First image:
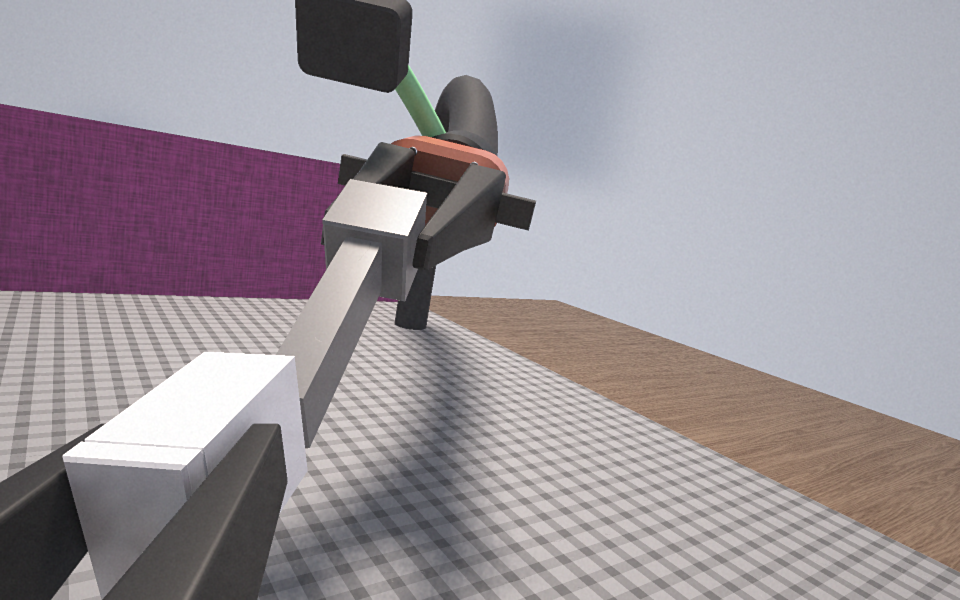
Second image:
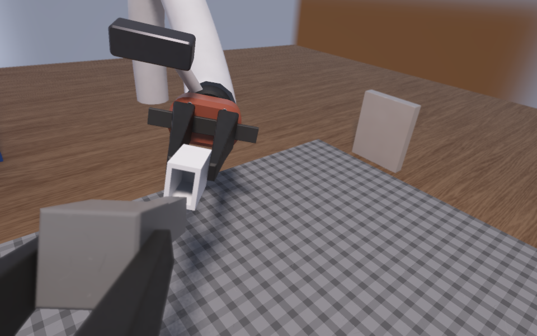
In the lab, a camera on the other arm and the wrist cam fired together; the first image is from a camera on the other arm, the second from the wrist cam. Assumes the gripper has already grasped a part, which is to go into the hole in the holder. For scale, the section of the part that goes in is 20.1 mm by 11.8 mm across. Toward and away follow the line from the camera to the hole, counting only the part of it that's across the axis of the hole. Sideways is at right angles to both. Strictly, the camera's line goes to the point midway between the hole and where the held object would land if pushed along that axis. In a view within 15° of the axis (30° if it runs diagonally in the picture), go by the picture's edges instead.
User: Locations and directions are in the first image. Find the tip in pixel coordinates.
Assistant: (282, 422)

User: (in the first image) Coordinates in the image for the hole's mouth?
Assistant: (257, 412)

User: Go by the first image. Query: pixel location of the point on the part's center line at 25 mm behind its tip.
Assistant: (319, 351)

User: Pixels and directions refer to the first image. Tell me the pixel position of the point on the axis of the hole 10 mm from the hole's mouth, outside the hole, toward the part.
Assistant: (277, 391)

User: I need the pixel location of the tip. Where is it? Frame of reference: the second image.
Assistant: (176, 213)

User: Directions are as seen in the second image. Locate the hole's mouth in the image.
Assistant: (181, 187)

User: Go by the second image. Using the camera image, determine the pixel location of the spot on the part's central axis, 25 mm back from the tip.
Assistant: (163, 220)

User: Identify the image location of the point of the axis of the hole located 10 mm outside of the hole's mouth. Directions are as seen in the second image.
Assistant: (177, 194)

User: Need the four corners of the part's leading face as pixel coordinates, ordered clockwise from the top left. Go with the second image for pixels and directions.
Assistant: (167, 197), (185, 198), (184, 230), (166, 229)

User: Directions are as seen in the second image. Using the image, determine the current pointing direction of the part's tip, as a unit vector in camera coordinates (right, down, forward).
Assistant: [-0.02, 0.00, 1.00]

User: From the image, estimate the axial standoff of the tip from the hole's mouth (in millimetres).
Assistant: 14

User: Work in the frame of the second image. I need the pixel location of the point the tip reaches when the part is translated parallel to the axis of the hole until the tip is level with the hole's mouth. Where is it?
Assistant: (182, 203)

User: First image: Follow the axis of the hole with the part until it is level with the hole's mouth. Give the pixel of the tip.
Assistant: (256, 453)

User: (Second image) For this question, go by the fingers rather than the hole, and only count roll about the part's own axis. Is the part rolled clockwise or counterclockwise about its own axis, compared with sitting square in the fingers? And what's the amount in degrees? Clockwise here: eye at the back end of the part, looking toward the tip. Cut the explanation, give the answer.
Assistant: 3° clockwise

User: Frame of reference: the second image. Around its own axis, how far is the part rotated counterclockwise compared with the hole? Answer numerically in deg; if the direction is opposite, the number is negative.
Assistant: 9

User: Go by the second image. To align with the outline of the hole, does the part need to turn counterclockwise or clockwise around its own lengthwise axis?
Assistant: Clockwise

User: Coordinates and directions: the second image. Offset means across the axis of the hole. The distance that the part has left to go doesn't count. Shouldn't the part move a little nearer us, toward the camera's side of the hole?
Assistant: Yes

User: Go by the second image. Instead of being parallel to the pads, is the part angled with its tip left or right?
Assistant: Left

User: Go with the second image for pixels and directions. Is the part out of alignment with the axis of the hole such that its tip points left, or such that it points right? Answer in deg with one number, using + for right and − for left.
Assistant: 10

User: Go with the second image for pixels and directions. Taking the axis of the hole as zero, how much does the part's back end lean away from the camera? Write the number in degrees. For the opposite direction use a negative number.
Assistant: -19

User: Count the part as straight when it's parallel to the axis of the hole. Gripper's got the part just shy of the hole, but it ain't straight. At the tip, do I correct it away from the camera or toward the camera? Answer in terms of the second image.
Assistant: Toward

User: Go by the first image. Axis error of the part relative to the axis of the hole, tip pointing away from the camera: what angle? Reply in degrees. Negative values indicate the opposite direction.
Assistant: 17

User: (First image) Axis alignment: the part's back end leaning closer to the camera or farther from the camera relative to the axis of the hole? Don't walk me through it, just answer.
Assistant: Closer
